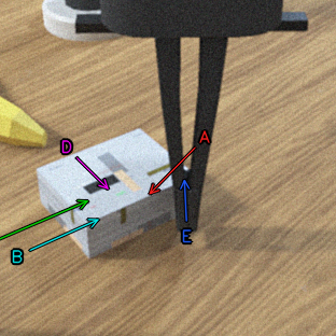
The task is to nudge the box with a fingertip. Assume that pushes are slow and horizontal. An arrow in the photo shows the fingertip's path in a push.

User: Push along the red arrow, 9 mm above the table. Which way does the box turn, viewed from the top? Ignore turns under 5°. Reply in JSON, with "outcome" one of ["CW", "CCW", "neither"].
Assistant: {"outcome": "CW"}
